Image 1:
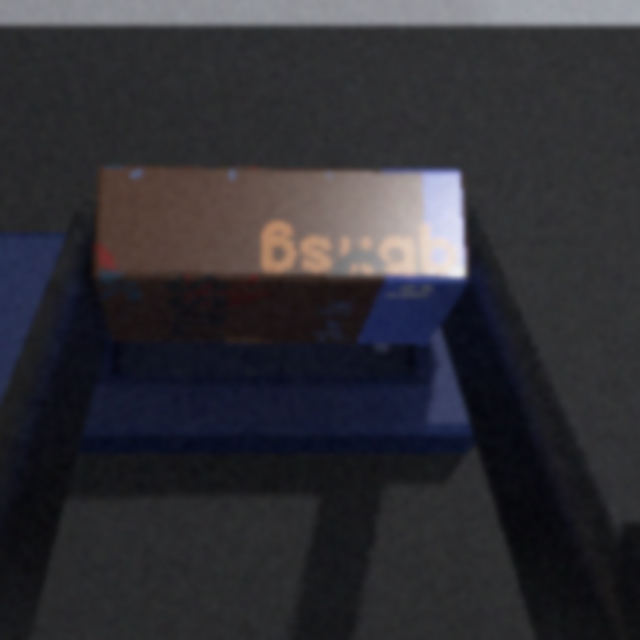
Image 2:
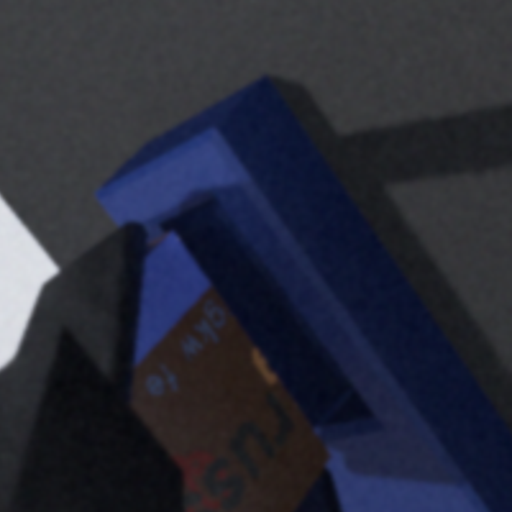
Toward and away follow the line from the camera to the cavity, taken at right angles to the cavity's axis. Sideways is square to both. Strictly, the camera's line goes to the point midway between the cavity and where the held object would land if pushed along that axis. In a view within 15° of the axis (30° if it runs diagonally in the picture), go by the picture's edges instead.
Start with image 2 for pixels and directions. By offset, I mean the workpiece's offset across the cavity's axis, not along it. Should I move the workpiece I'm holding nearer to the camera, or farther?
I should move it nearer.

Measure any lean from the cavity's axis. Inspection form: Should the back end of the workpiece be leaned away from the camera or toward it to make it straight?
The back end should be leaned 2° away from the camera.

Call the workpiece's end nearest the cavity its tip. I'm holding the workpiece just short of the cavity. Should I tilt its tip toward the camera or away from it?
Toward the camera.

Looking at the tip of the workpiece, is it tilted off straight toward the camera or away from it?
Away

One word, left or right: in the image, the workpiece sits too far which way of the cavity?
left

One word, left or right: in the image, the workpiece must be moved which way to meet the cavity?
right

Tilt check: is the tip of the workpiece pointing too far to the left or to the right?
right

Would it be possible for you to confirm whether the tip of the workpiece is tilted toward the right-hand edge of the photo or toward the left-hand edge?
It is tilted toward the right-hand edge.
